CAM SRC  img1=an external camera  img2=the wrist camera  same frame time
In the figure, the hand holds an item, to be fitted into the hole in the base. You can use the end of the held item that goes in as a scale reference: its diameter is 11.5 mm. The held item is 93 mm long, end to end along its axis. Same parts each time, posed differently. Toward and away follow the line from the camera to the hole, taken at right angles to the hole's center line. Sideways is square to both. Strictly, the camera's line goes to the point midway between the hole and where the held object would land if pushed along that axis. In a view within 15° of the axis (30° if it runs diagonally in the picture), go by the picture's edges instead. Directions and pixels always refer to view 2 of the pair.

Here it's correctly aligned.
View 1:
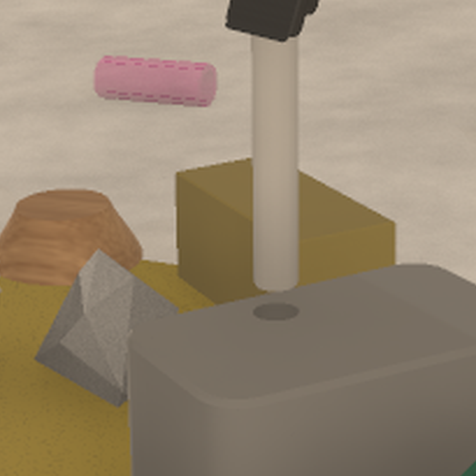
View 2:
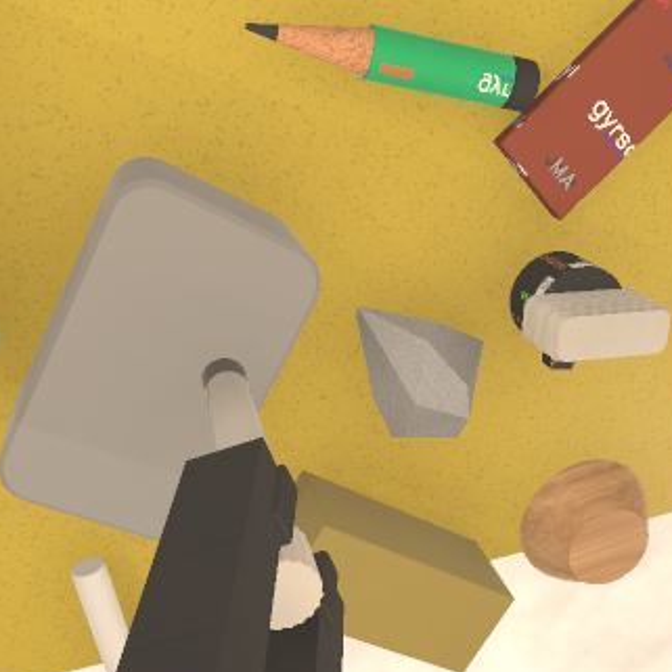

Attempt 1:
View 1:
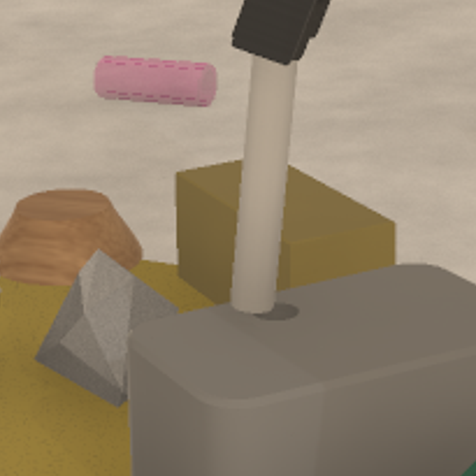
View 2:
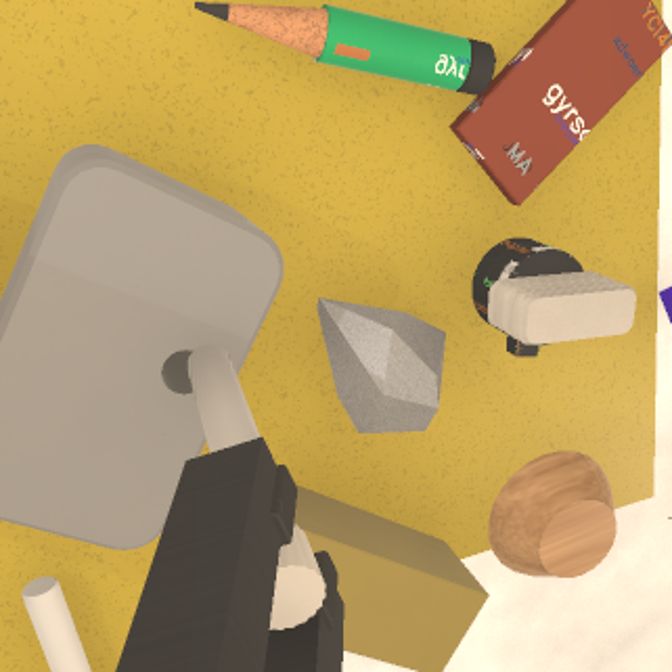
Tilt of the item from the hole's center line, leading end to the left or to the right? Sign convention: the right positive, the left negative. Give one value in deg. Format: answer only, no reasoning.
4.2
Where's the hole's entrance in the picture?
[185, 372]
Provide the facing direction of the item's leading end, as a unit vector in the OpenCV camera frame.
[-0.30, -0.47, 0.83]
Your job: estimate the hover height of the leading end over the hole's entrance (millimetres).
1 mm

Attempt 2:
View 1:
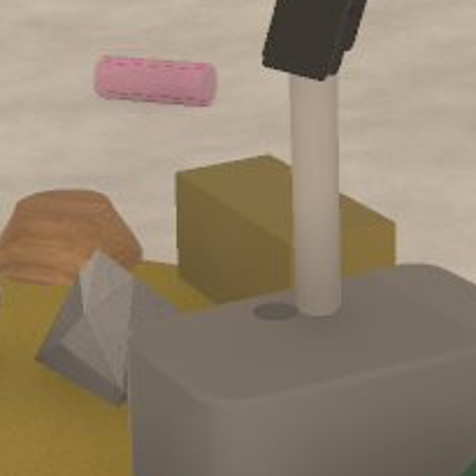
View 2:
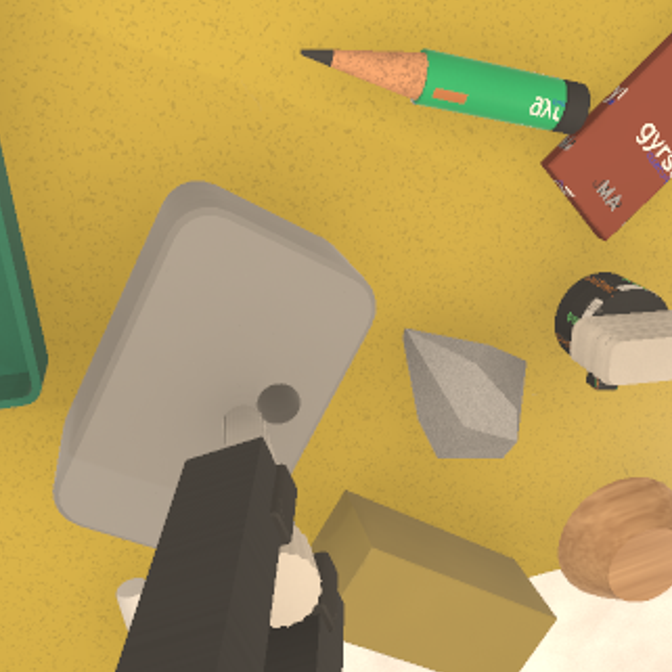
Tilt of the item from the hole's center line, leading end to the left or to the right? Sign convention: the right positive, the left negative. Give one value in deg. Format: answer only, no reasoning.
0.7
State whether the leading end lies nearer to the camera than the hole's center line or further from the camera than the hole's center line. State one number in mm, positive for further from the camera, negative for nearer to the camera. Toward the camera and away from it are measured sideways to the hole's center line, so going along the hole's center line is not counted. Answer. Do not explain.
1
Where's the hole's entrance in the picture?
[278, 404]
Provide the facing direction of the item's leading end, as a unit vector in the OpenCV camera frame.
[-0.21, -0.28, 0.94]
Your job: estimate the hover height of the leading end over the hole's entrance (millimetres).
2 mm

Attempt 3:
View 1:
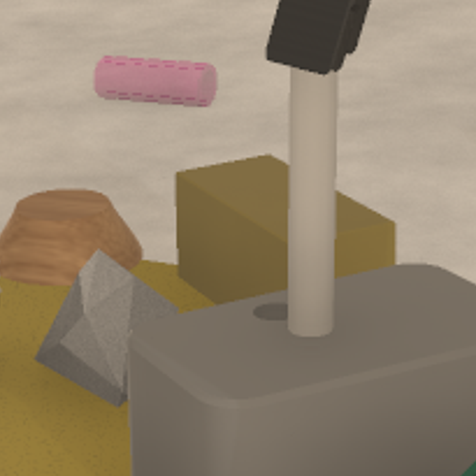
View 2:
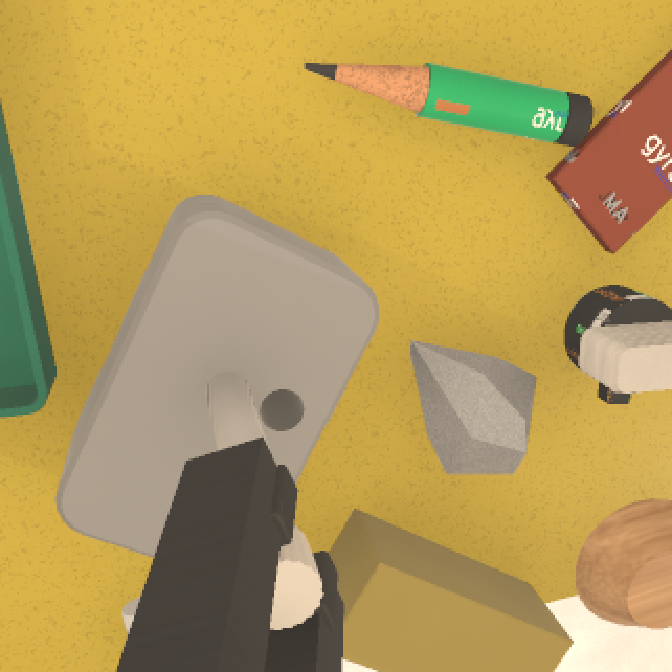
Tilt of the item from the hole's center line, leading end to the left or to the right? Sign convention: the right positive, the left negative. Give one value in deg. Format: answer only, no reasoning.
-0.8
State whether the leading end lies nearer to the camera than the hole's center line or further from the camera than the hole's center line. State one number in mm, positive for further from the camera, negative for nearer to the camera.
-10
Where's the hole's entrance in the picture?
[282, 410]
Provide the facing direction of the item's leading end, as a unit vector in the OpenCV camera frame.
[-0.25, -0.39, 0.89]
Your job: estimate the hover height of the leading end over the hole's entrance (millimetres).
1 mm

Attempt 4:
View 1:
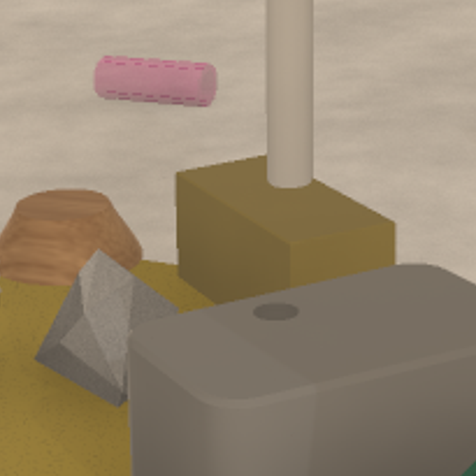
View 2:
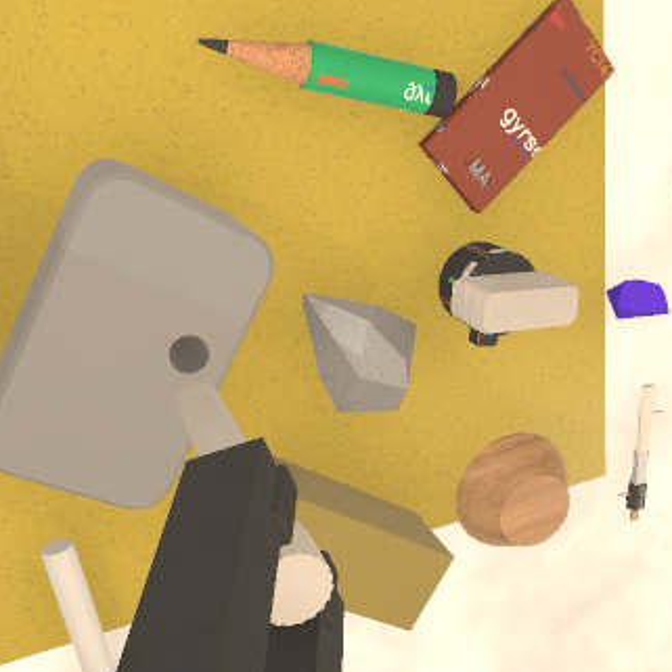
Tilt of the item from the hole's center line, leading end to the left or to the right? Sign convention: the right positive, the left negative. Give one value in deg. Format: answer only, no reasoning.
-0.1
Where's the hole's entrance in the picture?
[189, 354]
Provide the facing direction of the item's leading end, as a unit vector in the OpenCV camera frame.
[-0.35, -0.35, 0.87]
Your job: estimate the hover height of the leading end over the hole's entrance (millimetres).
37 mm

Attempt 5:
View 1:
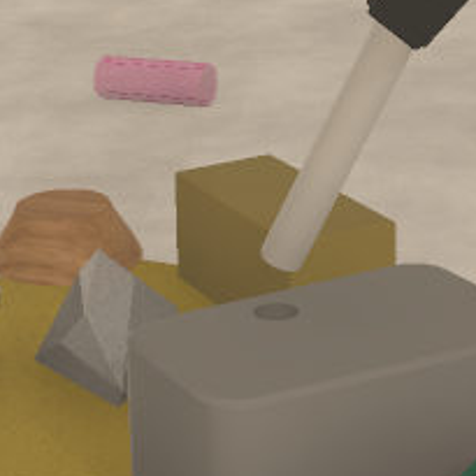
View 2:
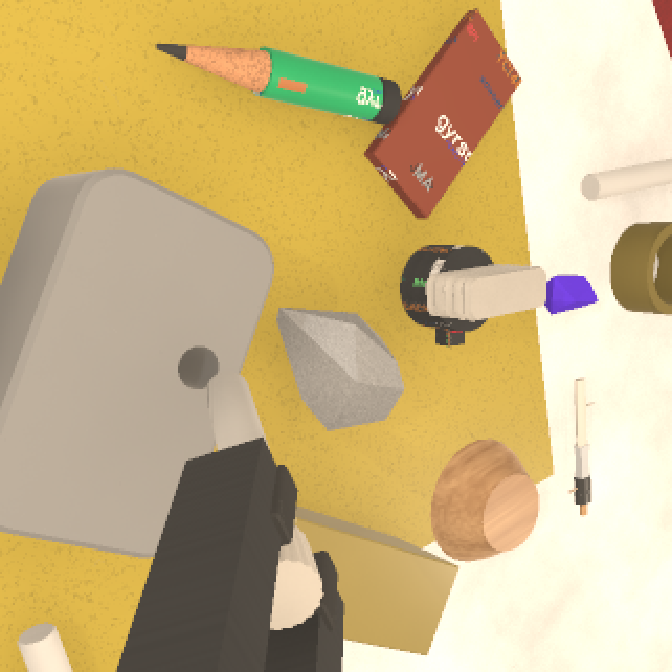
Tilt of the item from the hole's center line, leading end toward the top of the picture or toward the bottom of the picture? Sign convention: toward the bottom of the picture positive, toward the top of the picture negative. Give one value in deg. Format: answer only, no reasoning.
-19.0
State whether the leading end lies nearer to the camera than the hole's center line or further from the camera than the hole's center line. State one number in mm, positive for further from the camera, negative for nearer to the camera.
4
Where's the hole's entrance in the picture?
[198, 368]
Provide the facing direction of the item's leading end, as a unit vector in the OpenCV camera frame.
[-0.25, -0.39, 0.89]
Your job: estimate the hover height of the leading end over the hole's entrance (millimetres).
13 mm
